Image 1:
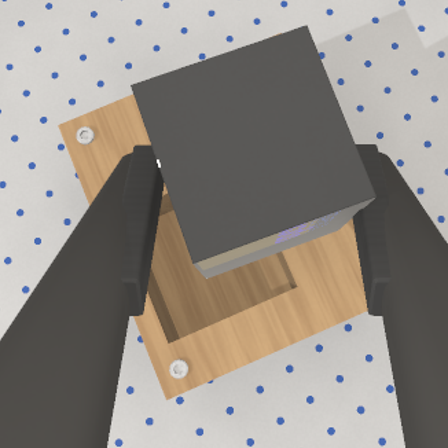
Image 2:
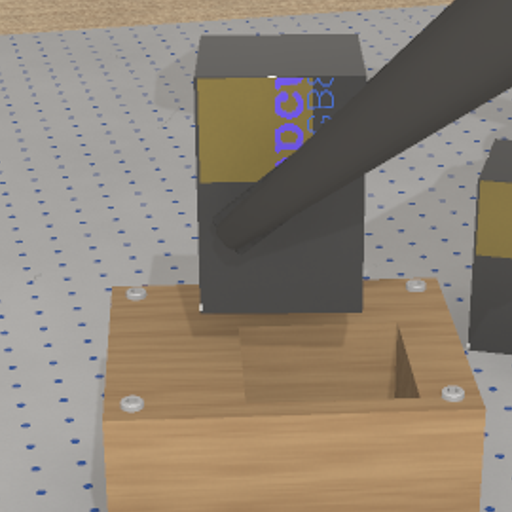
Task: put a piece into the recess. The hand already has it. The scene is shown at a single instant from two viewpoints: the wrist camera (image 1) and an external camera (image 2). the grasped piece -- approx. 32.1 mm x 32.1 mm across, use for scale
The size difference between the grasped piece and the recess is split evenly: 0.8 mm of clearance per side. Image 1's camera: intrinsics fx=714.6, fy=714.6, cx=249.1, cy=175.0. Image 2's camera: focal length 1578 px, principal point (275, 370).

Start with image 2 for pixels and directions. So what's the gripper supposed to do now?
Roll the piece 3 degrees counterclockwise, as seen from its tail end. Move the piece 9 mm right and 14 mm toward the camera. Then slide it straight in.

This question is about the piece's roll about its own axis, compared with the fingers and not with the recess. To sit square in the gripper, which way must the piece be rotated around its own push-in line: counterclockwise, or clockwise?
It must be rotated clockwise, by 20 degrees.

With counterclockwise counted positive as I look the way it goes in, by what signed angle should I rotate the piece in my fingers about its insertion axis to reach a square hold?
-20°

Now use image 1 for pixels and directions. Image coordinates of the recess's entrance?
(206, 250)

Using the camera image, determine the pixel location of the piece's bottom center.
(248, 189)

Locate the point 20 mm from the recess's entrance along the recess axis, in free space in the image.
(199, 243)

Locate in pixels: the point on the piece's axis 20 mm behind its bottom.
(249, 172)

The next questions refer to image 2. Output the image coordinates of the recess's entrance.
(325, 360)

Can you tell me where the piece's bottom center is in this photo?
(280, 282)

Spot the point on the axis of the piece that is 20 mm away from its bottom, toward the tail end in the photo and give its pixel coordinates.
(280, 190)

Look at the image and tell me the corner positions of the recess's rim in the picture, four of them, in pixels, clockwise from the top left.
(238, 327), (397, 322), (420, 397), (245, 403)

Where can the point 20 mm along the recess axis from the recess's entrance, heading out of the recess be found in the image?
(326, 270)

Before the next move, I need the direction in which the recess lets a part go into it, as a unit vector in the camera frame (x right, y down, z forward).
[0.00, 0.89, 0.46]

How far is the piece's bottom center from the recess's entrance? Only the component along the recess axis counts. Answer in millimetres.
11 mm

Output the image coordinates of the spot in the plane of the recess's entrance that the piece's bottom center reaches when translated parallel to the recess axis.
(280, 330)

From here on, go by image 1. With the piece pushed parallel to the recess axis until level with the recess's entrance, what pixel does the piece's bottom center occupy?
(248, 196)

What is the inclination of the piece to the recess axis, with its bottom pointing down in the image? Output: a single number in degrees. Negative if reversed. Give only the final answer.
+1
